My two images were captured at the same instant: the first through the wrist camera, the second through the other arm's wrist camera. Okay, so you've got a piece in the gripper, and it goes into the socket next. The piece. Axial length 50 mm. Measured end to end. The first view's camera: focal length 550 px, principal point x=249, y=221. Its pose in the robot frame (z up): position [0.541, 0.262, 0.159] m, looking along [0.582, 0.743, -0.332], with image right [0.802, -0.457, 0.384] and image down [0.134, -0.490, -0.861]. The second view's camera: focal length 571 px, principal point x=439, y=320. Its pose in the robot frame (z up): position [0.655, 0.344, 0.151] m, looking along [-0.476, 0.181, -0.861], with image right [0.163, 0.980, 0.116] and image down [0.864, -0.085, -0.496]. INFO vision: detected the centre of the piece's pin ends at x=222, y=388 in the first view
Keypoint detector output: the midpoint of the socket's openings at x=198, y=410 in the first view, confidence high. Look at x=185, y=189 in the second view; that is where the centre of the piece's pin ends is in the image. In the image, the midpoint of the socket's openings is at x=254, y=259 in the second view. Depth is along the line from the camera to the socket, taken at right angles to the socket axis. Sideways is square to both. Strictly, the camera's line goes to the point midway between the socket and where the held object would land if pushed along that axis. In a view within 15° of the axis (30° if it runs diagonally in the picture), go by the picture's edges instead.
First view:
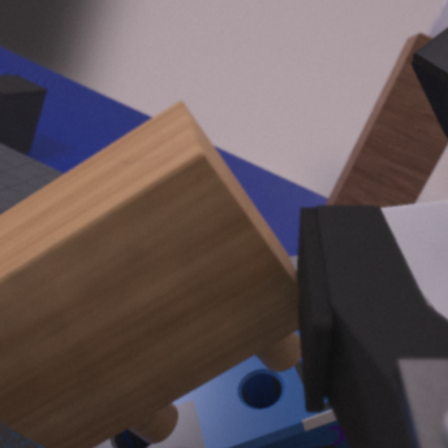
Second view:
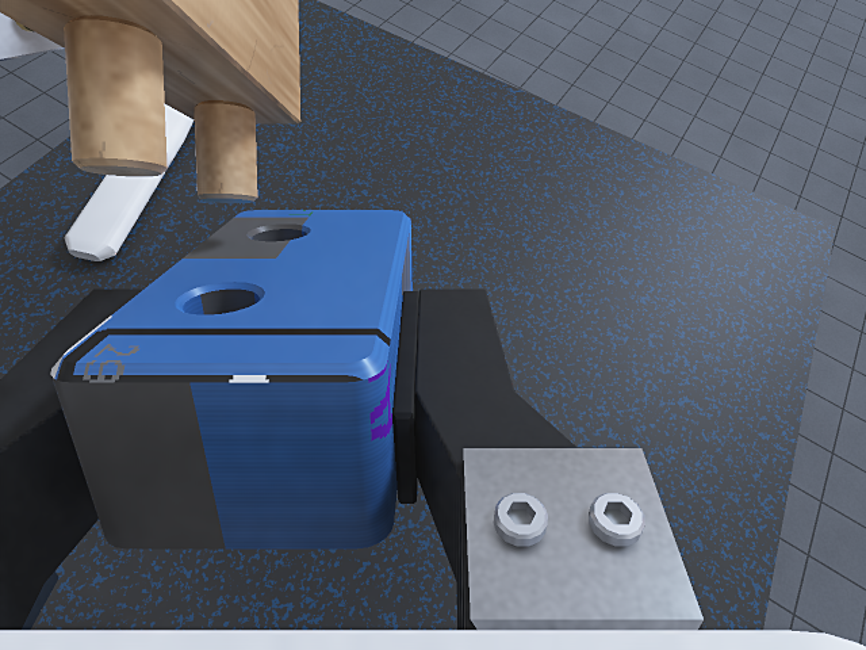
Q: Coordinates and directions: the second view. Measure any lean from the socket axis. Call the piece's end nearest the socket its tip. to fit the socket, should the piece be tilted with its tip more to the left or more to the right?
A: right
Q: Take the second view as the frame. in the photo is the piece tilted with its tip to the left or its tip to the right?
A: left
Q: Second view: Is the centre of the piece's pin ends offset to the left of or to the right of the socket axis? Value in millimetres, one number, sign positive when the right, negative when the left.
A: -7.1
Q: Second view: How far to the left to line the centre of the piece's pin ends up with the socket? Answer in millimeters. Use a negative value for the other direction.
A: -7.1
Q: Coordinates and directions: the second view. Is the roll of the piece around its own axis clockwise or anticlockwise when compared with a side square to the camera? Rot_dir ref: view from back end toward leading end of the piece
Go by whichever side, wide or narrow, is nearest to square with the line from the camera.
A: clockwise
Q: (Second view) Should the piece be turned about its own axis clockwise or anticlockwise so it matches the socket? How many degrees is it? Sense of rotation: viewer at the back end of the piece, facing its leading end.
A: anticlockwise, 1.1°
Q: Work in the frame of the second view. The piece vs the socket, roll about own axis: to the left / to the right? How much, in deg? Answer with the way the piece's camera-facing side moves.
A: left, 1.1°
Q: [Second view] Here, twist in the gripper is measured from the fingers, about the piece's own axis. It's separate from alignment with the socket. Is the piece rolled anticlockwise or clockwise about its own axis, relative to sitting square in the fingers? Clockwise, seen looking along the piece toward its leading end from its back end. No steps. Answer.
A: anticlockwise
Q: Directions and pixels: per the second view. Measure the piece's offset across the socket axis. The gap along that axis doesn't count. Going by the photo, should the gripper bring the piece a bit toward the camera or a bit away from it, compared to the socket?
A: A bit away from the camera, 3.7 mm.
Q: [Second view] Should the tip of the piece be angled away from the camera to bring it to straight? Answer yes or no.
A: yes
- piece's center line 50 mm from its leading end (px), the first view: x=41, y=220
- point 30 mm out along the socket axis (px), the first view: x=163, y=313
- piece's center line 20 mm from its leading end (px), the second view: x=178, y=20
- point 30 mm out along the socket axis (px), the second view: x=220, y=21
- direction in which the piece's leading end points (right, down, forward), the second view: [0.00, 0.99, 0.10]
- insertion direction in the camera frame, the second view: [0.00, 0.91, 0.42]
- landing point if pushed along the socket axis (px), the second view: x=201, y=274
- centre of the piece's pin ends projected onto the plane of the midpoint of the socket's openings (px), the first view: x=232, y=421
